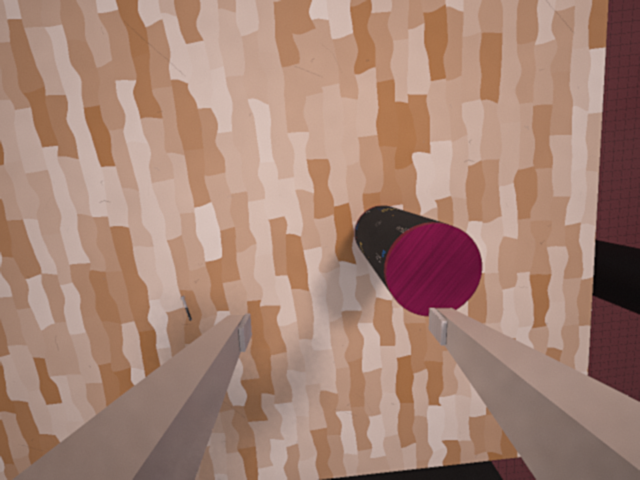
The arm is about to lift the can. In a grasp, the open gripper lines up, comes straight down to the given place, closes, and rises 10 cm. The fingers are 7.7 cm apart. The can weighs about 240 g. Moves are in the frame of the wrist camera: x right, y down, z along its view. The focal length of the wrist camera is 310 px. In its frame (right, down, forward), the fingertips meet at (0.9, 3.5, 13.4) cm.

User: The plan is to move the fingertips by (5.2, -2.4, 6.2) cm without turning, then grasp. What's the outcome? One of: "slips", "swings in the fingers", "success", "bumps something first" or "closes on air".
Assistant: success

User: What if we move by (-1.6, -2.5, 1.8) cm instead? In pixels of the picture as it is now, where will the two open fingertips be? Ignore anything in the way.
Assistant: (225, 264) and (382, 259)

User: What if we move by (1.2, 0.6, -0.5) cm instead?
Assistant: (277, 342) and (461, 336)

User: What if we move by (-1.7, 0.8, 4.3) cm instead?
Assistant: (238, 316) and (372, 312)
